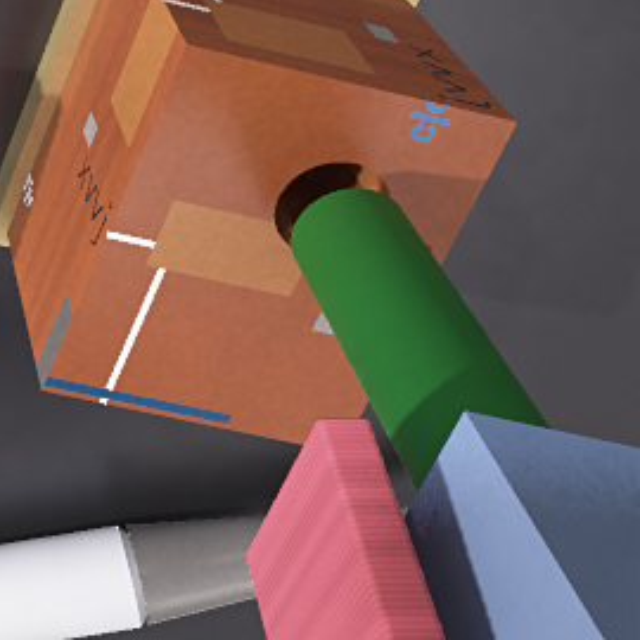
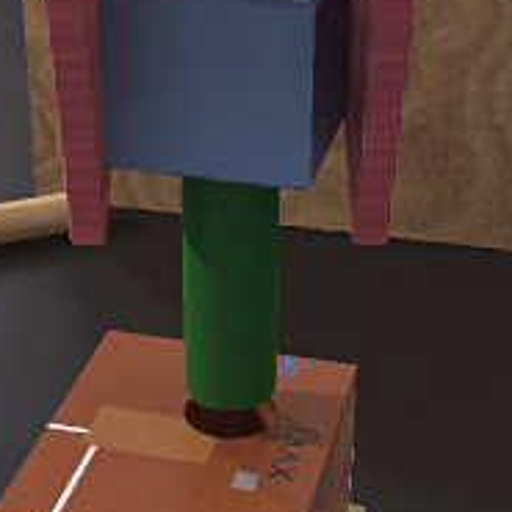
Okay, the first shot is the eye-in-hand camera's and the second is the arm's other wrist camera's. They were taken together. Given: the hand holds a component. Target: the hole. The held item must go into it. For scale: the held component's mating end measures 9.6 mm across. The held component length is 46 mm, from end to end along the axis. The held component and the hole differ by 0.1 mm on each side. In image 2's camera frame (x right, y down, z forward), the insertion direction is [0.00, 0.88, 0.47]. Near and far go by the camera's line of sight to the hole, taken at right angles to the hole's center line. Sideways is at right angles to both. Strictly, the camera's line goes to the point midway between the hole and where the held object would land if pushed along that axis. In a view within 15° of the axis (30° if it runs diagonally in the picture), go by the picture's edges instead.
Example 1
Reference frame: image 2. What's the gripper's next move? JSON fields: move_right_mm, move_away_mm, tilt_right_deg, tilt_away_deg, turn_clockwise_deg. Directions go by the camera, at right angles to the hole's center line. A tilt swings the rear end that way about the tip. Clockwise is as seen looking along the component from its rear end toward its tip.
{"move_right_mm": 0.0, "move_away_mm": -0.1, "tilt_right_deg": 0, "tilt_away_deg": 0, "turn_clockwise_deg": 0}

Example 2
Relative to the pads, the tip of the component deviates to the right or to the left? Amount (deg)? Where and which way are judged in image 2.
0 deg

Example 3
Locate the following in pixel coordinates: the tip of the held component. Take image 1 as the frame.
(348, 236)

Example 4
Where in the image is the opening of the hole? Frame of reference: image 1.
(332, 210)

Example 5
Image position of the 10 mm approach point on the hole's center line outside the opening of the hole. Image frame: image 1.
(383, 295)

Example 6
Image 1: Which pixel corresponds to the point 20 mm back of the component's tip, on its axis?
(469, 437)

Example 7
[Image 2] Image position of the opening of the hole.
(230, 411)

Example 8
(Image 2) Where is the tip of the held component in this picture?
(230, 384)

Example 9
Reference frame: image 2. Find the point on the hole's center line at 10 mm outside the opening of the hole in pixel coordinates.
(230, 331)

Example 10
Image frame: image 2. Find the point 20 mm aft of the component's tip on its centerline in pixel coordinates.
(230, 217)

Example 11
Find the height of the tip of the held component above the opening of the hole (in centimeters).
0.34

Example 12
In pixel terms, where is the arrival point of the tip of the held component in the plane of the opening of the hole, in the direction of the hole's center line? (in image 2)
(230, 410)

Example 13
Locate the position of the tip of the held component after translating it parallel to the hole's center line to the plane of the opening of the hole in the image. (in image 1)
(332, 209)
